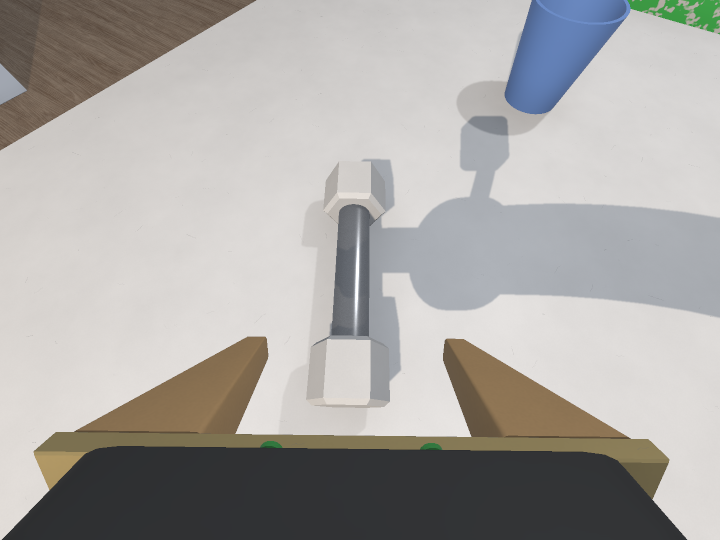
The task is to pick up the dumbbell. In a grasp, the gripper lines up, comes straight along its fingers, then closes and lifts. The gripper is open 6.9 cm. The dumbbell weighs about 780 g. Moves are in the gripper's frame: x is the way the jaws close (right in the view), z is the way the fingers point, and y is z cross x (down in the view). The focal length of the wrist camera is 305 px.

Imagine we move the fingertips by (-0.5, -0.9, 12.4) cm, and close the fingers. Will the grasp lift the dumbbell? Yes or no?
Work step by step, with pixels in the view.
Open fingertips: (307, 247) and (396, 248)
Their height above the table: 1.2 cm
Way in: clear.
The fingers overlap it by 3.5 cm from their tips.
Width at the pads: 2.3 cm
Once gripped, the pads press on it head-on.
Weight: about 780 g
Center of mass: (352, 271)
The pads can hold that.
Answer: Yes

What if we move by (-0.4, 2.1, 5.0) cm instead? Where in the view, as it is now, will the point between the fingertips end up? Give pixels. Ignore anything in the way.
(350, 331)

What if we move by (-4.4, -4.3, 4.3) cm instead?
(266, 218)

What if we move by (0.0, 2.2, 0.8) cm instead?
(355, 382)

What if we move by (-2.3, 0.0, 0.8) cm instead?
(301, 336)

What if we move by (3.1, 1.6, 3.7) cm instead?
(416, 335)

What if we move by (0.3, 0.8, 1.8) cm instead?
(361, 340)

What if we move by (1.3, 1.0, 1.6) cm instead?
(385, 348)

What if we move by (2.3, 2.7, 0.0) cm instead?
(410, 405)
